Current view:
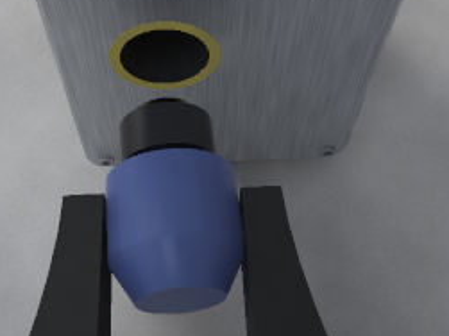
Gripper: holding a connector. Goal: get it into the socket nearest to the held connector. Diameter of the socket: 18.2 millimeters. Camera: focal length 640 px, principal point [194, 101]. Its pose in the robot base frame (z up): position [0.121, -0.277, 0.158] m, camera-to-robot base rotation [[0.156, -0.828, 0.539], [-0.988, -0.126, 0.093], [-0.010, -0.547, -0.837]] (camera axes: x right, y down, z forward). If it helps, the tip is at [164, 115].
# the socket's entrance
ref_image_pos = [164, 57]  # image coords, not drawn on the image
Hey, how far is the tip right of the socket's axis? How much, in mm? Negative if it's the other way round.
-0.3

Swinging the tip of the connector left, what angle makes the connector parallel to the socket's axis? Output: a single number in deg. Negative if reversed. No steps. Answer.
-3.2

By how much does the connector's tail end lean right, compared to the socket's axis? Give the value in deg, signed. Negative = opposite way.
+3.2

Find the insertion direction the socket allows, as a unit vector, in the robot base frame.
[0.98, 0.20, 0.00]

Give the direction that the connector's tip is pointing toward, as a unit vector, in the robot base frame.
[0.97, 0.25, 0.01]

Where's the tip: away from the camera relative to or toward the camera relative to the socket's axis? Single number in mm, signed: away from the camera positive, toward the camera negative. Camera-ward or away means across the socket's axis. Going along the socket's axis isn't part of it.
+2.6

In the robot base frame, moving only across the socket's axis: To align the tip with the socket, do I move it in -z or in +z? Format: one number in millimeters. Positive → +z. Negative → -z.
+2.6
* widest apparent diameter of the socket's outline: 89 px
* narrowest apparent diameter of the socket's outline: 54 px
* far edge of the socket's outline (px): [165, 83]
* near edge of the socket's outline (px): [164, 28]
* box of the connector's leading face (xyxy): [132, 97, 196, 131]
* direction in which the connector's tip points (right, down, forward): [-0.10, -0.84, 0.54]
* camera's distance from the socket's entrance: 13.0 cm
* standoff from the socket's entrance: 12.1 mm
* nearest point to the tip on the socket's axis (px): [165, 107]
